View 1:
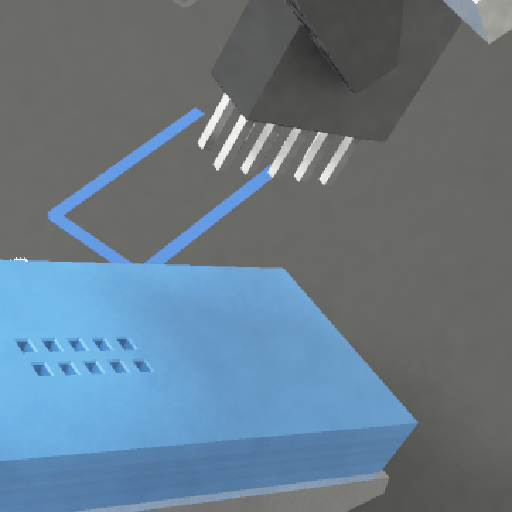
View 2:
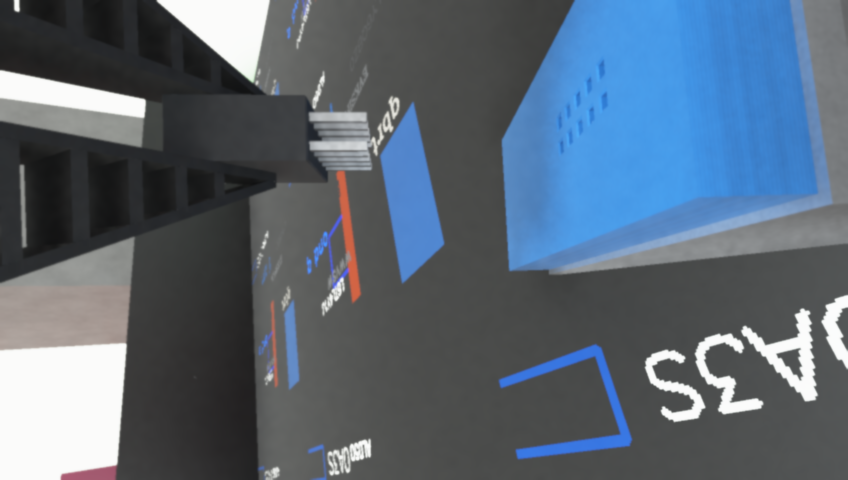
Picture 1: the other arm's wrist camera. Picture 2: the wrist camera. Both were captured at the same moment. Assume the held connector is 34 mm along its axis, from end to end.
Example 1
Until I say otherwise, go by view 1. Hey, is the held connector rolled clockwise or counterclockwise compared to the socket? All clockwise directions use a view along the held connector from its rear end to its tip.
Clockwise

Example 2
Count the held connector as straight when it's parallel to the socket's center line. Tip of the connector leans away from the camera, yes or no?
Yes

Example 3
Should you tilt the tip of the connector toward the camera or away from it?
toward

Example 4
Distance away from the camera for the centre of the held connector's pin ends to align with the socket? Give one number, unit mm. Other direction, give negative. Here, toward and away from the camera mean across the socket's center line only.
-10

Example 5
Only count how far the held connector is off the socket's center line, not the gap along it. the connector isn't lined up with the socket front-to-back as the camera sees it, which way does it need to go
forward, toward the camera

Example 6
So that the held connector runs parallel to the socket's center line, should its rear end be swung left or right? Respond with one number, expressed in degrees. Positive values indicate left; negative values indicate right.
-1
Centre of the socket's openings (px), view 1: [86, 355]
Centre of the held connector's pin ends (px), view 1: [265, 165]
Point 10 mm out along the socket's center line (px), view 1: [115, 306]
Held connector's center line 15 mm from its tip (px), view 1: [315, 80]
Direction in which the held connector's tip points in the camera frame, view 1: [-0.42, 0.75, 0.51]
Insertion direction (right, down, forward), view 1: [-0.46, 0.75, 0.48]
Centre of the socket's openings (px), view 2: [578, 112]
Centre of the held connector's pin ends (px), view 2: [369, 145]
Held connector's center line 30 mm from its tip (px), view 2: [215, 145]
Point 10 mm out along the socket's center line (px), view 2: [521, 114]
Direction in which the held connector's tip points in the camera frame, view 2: [1.00, -0.02, 0.07]
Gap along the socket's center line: 38 mm
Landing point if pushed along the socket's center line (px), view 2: [555, 140]
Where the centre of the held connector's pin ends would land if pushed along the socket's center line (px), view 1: [147, 353]
